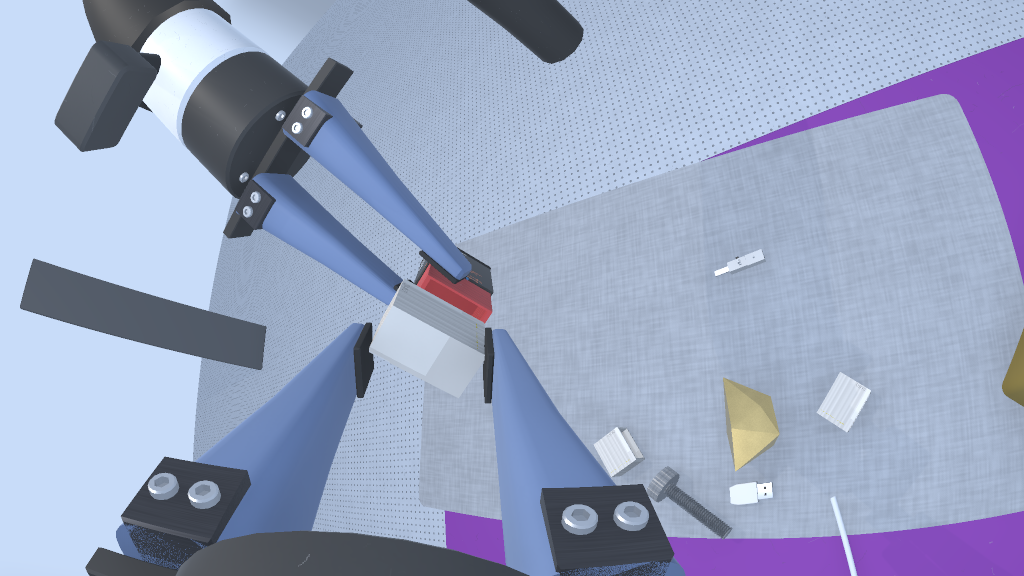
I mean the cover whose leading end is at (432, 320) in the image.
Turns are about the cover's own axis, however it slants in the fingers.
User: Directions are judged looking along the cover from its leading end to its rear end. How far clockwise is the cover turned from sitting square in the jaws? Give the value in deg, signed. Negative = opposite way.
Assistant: -28.3
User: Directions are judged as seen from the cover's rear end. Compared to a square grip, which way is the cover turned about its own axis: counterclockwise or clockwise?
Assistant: clockwise
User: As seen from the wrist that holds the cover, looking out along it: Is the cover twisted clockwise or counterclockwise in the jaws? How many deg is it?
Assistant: 28.3° clockwise
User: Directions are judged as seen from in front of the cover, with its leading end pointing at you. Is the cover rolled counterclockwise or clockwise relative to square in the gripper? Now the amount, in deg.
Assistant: 28.3° counterclockwise
